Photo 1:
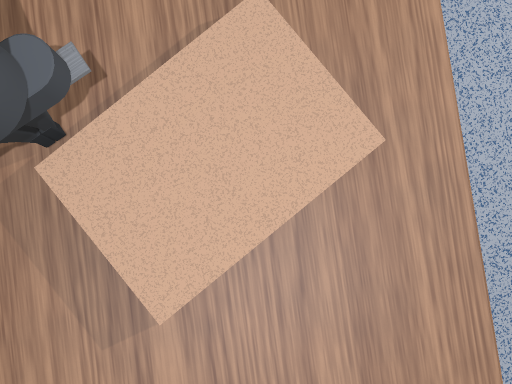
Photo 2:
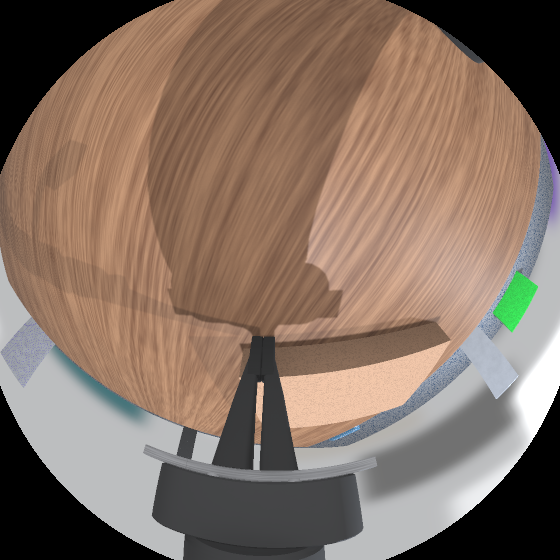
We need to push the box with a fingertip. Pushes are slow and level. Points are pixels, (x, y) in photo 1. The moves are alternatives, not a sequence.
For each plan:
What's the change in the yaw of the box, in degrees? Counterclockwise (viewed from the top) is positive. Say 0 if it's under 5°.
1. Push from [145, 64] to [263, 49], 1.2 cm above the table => -17
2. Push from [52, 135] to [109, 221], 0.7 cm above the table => 24
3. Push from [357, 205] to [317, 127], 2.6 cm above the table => 17
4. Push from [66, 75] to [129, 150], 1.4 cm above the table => 10
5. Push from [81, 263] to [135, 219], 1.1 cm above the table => 0
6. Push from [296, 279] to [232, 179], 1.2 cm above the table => 0
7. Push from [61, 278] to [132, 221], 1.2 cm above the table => 0
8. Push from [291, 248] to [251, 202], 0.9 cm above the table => 0
